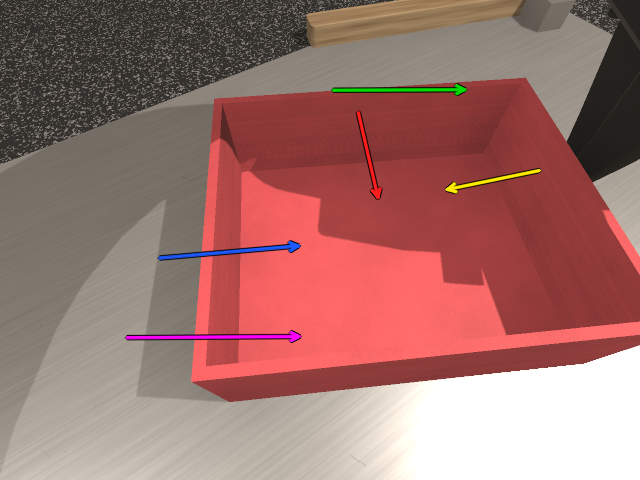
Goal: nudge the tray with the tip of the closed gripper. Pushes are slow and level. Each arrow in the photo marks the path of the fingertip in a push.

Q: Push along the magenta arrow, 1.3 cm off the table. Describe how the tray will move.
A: It slides, and turns counterclockwise by about 10° (seen from above).
